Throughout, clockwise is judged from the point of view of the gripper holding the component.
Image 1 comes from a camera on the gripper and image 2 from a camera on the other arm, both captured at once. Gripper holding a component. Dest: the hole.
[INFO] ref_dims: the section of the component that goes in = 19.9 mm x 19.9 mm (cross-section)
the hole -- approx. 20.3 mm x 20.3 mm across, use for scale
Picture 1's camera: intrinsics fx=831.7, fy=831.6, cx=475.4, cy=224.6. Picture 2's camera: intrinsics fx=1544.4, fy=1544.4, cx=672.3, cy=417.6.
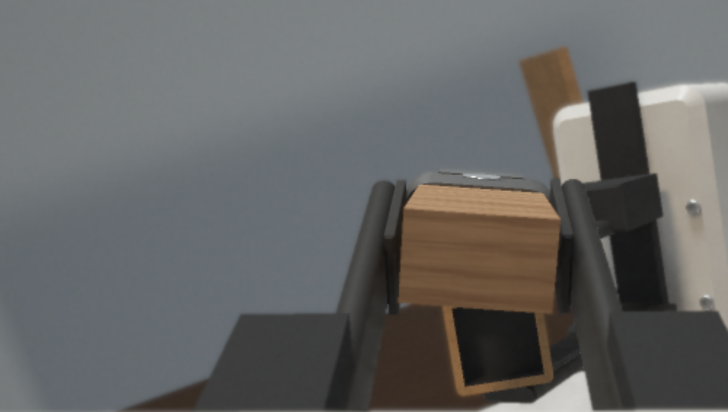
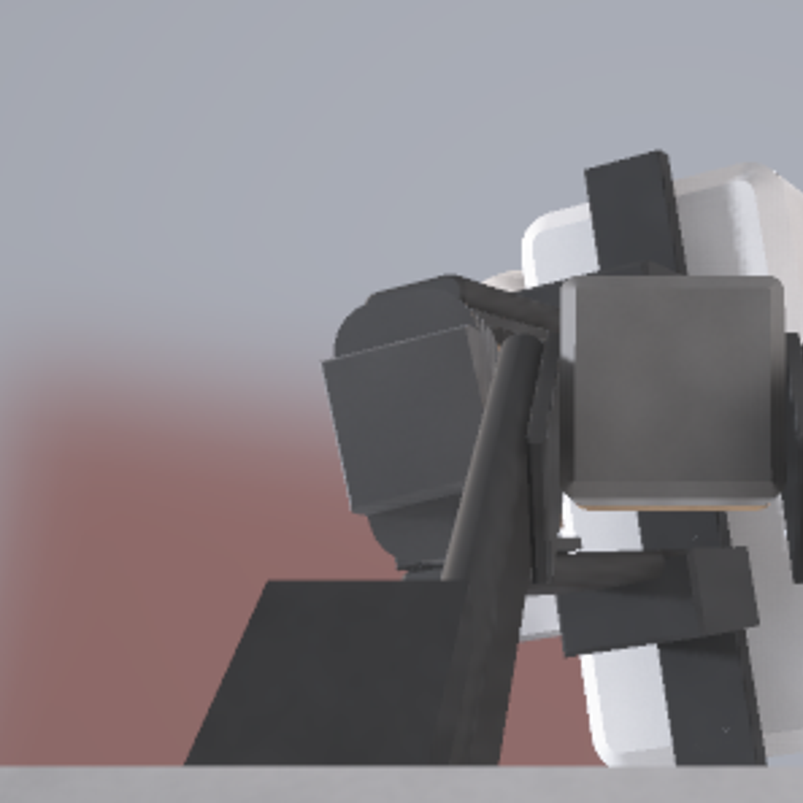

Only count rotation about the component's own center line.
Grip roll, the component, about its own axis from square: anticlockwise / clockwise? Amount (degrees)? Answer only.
4 degrees clockwise
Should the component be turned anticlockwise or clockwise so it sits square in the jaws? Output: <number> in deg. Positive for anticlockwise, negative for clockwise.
4
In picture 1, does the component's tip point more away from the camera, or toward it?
Away
